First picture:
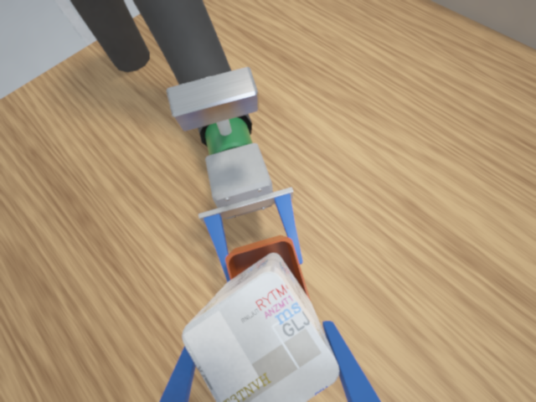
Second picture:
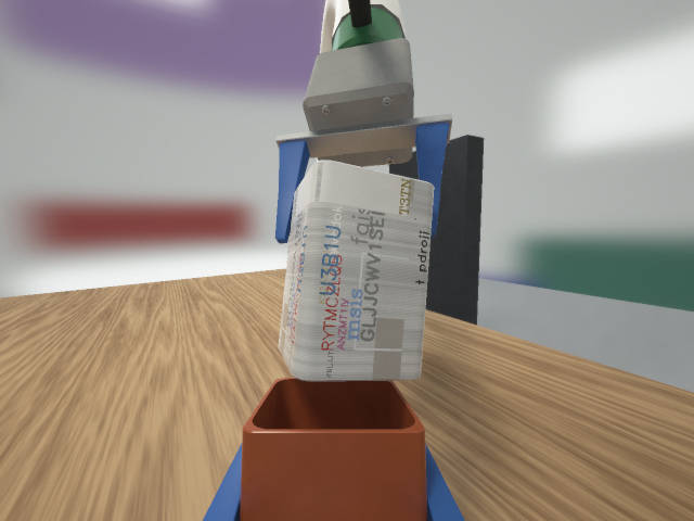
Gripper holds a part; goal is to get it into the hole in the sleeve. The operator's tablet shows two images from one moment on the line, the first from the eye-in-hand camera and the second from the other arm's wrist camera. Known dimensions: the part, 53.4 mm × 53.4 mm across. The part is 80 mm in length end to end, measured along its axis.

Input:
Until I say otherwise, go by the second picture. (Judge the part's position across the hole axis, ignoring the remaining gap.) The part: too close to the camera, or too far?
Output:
Too far
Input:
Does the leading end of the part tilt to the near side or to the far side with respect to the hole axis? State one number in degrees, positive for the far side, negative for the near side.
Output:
+2
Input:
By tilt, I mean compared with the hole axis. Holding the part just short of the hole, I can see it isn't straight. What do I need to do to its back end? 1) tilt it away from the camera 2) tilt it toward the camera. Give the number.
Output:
1
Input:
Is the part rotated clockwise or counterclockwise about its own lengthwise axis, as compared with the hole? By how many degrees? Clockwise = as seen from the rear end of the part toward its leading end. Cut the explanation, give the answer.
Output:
counterclockwise, 18°
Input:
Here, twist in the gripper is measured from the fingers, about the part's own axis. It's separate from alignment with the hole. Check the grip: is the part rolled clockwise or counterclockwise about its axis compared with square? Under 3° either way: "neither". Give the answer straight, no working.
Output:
counterclockwise
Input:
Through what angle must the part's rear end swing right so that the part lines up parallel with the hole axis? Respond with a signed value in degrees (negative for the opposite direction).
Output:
-5
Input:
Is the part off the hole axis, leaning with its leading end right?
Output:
no
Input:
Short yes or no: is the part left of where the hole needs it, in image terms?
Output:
No
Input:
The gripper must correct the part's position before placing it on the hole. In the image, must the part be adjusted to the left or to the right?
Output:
To the left
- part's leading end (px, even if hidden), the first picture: (267, 297)
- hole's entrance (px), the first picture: (267, 280)
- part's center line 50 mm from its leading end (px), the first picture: (262, 324)
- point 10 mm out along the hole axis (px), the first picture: (268, 283)
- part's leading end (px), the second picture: (342, 361)
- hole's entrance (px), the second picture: (333, 398)
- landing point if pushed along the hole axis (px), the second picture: (342, 391)
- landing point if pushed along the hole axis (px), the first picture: (266, 292)
